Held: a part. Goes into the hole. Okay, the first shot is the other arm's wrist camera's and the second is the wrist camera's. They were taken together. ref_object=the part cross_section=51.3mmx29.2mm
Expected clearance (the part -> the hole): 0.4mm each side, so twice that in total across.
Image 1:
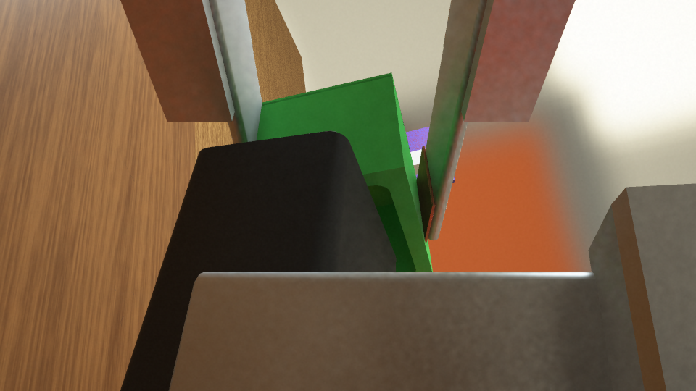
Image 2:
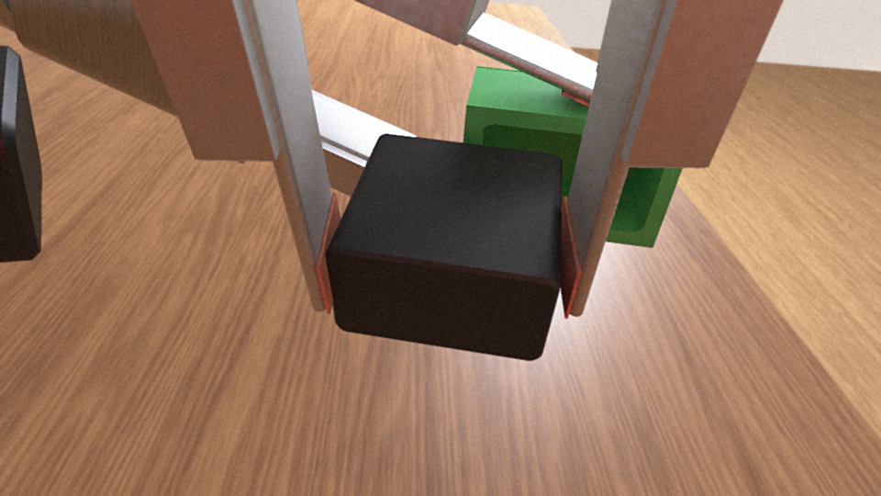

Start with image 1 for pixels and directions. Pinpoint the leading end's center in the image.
(312, 212)
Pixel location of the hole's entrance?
(351, 244)
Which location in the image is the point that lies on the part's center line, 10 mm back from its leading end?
(307, 252)
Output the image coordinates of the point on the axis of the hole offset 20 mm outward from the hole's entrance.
(354, 314)
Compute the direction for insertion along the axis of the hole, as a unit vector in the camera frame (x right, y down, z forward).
[-0.03, -0.82, 0.56]
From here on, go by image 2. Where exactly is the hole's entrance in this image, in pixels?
(565, 180)
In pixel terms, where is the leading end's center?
(466, 184)
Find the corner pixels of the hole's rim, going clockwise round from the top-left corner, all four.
(481, 122), (672, 145), (641, 234), (471, 211)
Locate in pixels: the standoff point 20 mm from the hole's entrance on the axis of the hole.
(567, 219)
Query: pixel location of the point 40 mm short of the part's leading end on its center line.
(443, 285)
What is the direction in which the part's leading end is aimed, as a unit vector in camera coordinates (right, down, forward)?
[0.17, -0.68, 0.71]
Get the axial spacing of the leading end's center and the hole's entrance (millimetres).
6 mm
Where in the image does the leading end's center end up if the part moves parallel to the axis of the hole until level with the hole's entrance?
(468, 174)
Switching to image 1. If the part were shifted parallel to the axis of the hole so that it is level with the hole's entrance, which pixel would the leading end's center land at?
(313, 190)
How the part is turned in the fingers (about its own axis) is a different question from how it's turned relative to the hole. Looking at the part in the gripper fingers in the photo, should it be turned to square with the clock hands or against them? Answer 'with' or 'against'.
against
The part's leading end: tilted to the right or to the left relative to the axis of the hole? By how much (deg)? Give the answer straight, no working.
Right, 6°
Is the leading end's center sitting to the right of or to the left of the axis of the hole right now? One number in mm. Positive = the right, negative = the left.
-10
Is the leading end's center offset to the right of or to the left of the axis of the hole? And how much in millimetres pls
Left, 10 mm
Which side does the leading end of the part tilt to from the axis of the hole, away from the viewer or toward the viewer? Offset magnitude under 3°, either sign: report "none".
none
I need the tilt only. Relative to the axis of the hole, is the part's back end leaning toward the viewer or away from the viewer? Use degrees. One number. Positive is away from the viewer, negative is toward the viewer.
1
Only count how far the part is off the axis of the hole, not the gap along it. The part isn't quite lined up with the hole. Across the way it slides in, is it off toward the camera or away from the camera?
toward
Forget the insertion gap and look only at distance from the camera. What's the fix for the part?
Move it away from the camera.
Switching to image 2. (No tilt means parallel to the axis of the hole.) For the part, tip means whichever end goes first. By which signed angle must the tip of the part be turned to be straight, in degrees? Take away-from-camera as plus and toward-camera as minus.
+6°
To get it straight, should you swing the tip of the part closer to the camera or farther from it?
farther
